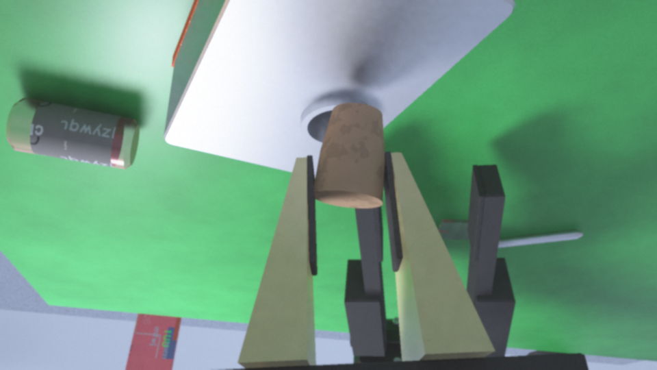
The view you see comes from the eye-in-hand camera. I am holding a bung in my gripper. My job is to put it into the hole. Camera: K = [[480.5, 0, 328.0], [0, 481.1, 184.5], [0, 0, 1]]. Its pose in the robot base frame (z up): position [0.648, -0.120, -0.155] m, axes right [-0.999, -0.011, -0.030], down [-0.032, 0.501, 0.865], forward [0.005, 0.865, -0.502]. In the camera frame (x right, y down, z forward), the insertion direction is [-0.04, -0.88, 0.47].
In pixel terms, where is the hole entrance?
(337, 127)
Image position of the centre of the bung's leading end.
(357, 113)
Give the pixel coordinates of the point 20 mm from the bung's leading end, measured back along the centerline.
(349, 183)
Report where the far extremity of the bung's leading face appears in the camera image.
(358, 123)
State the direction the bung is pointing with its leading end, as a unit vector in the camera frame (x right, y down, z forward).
[0.12, -0.96, 0.25]
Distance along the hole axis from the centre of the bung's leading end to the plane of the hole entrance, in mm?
4.9 mm
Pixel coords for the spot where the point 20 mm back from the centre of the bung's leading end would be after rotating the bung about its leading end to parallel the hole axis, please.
(362, 177)
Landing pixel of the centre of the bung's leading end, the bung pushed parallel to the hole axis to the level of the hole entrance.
(356, 99)
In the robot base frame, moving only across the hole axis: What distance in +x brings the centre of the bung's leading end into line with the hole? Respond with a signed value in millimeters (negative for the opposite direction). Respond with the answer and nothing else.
4.8
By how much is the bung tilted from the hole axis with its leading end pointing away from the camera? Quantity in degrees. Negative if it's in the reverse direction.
-13
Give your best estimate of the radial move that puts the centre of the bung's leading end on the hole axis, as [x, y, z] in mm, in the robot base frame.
[4.8, 13.8, -0.2]
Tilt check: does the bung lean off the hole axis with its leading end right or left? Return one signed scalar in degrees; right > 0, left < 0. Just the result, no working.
10
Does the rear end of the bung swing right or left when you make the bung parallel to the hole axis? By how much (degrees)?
right, 10°
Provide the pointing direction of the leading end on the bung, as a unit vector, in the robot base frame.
[-0.09, -0.27, -0.96]
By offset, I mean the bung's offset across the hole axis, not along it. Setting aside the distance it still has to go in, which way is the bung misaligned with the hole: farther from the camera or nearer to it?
Nearer
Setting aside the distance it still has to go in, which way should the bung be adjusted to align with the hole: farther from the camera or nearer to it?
Farther
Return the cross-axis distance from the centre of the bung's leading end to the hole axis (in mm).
14.7 mm
